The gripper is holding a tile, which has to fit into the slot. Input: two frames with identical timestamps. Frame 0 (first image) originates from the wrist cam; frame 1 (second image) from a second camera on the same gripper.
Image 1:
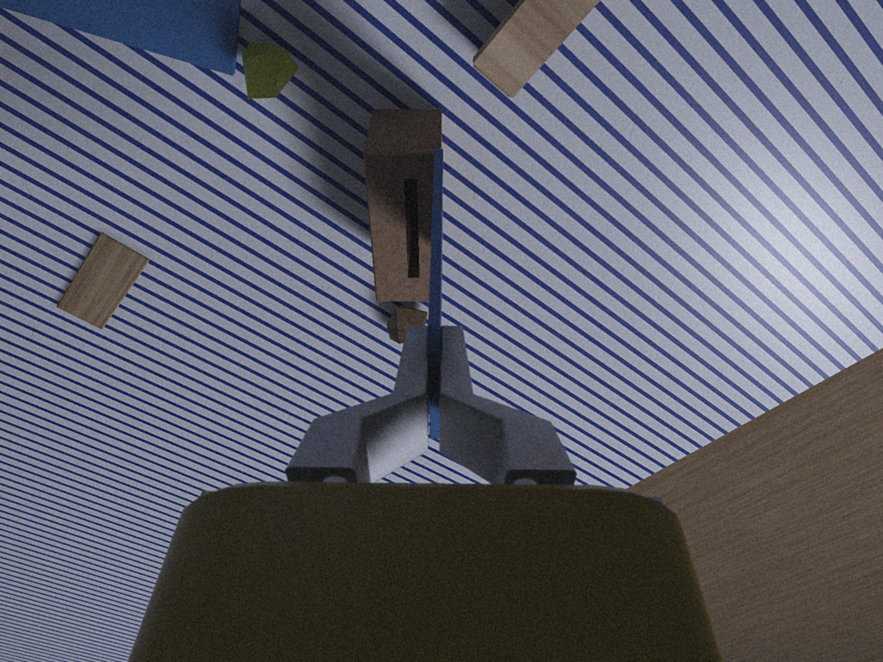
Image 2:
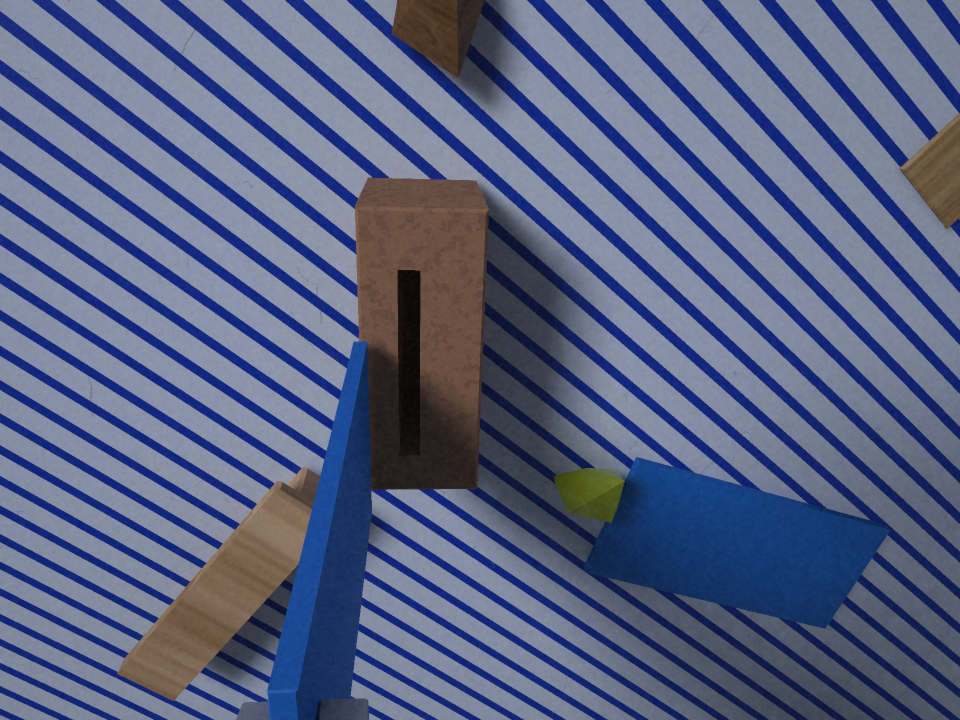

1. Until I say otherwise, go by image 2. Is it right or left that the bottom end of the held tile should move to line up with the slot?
right
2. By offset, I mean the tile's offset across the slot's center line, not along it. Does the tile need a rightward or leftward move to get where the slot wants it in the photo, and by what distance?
Rightward, 8.2 mm
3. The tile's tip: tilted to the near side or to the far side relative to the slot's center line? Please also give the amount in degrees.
0°
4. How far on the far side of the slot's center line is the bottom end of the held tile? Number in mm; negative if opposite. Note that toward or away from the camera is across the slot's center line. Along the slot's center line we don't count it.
+14.4
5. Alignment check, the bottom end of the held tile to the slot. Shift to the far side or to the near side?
near side
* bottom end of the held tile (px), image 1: (438, 203)
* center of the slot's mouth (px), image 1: (412, 231)
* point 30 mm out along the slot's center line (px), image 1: (408, 282)
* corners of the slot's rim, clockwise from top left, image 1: (403, 178), (417, 178), (419, 278), (407, 277)
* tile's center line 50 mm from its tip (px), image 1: (436, 293)
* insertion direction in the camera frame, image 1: [0.01, -0.67, 0.74]
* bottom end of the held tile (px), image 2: (363, 430)
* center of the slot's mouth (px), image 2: (409, 368)
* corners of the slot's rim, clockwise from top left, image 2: (397, 269), (420, 270), (419, 455), (399, 455)
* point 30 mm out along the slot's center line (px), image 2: (405, 438)
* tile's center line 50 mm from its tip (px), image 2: (337, 591)
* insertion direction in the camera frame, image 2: [-0.07, -0.39, 0.92]
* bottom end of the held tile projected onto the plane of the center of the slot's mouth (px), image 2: (364, 424)
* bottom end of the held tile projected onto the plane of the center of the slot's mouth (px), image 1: (438, 199)
